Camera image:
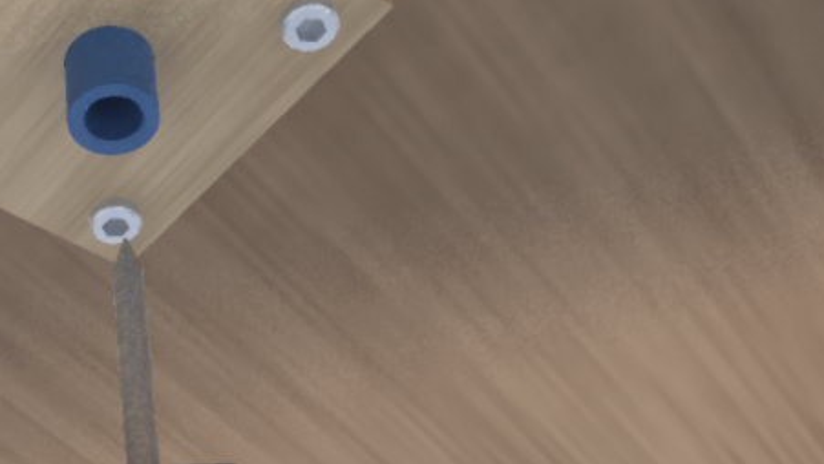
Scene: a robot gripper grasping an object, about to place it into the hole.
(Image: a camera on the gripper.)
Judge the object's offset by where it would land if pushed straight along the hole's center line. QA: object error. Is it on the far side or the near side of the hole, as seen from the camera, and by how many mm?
Far side, 12.7 mm
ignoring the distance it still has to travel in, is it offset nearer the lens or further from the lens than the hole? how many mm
further from the lens, 12.7 mm
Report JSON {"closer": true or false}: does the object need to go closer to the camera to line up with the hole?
{"closer": true}
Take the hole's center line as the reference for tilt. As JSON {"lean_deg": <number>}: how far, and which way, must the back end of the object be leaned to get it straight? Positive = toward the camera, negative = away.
{"lean_deg": 2.5}
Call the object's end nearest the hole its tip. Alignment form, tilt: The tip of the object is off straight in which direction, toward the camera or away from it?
The tip is off straight by 2.5° toward the camera.
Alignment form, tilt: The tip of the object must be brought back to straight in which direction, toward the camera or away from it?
The tip must be brought back 2.5° away from the camera.
